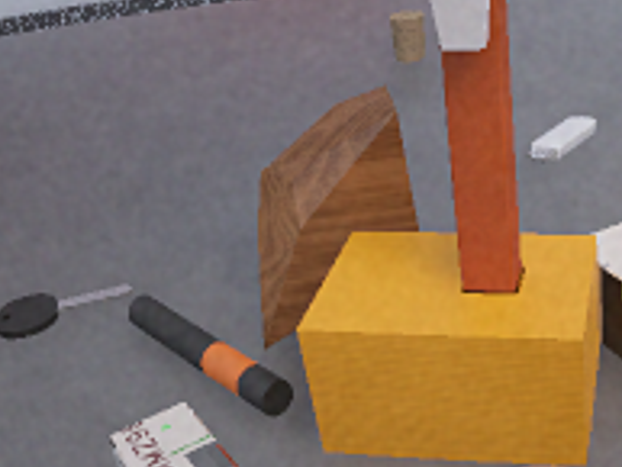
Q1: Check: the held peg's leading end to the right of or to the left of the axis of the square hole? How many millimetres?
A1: 0 mm
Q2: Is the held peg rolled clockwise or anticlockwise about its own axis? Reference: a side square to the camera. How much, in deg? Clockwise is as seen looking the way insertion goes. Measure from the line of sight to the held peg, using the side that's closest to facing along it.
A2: Can't tell exactly from this view: somewhere between 36 deg clockwise and 8 deg clockwise. I'd look again from closer, or from another side.
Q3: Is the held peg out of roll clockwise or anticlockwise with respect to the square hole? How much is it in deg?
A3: Hard to tell from this view: probably between 9 deg clockwise and 20 deg anticlockwise. A closer look or another angle would help.
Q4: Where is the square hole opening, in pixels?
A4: (493, 278)
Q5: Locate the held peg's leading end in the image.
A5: (492, 277)
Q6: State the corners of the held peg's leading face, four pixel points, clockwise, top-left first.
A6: (471, 263), (522, 264), (515, 292), (461, 291)
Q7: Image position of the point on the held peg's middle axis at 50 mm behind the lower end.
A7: (478, 92)
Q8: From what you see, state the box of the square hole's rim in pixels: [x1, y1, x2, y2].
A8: [461, 263, 524, 293]
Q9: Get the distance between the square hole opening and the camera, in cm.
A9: 24.8 cm
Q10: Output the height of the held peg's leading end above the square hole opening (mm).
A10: 0 mm
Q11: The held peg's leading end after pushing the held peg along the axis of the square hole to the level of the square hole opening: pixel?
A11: (492, 278)
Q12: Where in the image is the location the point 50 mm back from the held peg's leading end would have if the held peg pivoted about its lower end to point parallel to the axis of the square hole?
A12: (478, 92)
